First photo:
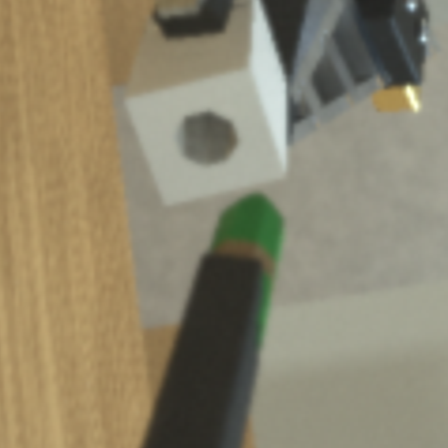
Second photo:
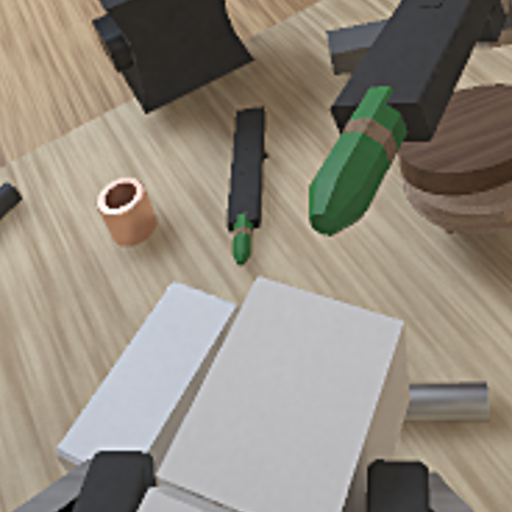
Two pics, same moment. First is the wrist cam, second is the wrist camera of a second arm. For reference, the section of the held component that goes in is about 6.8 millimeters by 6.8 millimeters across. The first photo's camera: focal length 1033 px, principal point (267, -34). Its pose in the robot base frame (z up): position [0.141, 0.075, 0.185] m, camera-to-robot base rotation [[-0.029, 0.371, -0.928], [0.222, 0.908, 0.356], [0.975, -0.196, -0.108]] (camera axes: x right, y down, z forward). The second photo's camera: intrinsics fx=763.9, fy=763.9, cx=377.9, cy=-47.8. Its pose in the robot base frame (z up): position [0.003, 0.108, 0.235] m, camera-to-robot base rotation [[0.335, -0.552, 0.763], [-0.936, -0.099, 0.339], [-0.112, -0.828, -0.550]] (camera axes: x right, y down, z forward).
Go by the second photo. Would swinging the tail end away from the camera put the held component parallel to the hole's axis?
no
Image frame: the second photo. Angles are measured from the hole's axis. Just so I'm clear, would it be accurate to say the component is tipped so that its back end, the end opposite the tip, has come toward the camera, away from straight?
No
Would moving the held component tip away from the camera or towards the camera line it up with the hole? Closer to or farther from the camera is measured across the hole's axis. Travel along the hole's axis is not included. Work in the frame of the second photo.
away
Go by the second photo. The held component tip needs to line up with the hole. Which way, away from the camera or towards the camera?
away
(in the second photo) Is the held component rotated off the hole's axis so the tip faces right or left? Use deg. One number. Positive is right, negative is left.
-4
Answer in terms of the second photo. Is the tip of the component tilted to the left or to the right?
The tip is tilted to the left.
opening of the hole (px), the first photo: (206, 138)
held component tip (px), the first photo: (257, 203)
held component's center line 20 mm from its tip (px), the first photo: (225, 332)
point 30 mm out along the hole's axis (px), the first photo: (183, 316)
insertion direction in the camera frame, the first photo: [0.01, -0.37, 0.93]
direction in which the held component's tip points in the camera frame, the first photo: [0.14, -0.38, 0.92]
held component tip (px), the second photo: (322, 225)
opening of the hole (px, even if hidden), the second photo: (335, 339)
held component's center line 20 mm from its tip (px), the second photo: (388, 108)
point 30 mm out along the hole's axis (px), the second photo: (422, 119)
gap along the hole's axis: 9 mm
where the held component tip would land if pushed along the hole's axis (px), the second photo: (288, 298)
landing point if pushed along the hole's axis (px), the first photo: (259, 160)
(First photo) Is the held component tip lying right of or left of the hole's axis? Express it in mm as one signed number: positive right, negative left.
6
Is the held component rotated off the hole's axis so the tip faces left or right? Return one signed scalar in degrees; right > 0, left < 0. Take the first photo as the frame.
7
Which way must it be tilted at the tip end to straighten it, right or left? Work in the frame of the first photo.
left
